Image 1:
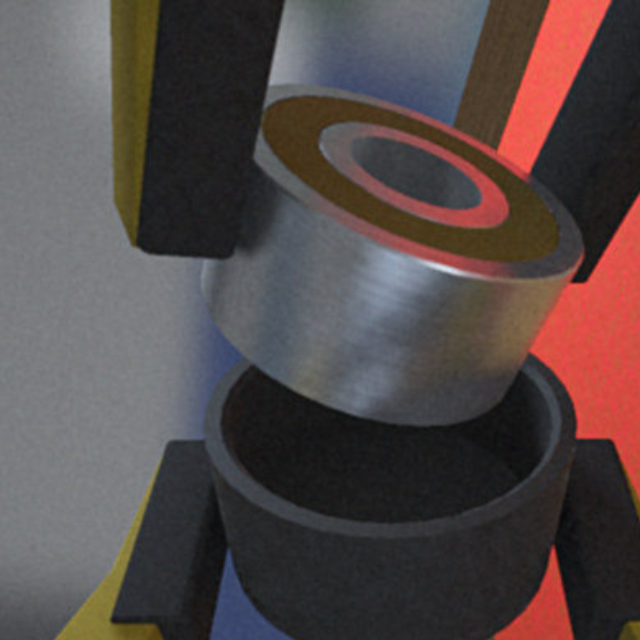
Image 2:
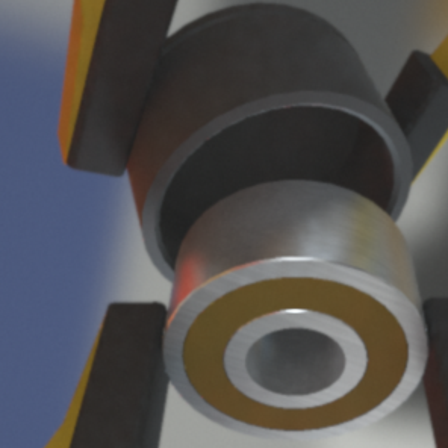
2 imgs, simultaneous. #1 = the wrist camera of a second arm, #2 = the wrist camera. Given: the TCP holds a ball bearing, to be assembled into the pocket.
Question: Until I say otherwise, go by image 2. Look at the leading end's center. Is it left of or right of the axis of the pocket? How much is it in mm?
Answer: left, 2.5 mm
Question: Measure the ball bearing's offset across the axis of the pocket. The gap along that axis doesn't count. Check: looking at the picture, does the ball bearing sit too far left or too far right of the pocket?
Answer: Too far left
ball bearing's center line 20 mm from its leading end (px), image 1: x=416, y=174
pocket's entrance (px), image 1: x=390, y=404
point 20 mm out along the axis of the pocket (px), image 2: x=314, y=298
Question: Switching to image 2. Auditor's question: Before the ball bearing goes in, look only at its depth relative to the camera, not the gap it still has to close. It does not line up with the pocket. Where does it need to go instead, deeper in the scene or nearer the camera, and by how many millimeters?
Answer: Nearer the camera, 8.0 mm
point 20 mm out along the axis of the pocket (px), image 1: x=390, y=268
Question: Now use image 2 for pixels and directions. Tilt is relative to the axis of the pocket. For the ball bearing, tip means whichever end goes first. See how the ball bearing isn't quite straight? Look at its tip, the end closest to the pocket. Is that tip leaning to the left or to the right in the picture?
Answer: Right
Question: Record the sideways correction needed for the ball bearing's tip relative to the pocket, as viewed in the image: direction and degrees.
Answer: Left, 13°
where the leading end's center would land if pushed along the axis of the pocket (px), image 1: x=367, y=374
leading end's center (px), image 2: x=294, y=284
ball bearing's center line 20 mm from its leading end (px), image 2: x=295, y=362
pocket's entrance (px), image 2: x=281, y=215
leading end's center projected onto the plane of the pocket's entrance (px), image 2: x=280, y=246
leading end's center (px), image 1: x=365, y=314
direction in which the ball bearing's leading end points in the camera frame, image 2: [-0.01, -0.74, 0.68]
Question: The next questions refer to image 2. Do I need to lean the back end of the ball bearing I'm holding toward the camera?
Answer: No.
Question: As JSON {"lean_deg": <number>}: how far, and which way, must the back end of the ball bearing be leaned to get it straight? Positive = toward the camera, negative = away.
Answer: {"lean_deg": -15}
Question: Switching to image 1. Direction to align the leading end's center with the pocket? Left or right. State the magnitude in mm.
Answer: right, 3.3 mm
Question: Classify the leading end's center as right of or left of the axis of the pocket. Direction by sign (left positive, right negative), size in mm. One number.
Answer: 3.3
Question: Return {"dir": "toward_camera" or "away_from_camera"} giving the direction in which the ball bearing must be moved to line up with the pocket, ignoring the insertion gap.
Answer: {"dir": "toward_camera"}
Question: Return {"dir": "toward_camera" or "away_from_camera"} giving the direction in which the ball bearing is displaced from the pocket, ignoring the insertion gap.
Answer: {"dir": "away_from_camera"}
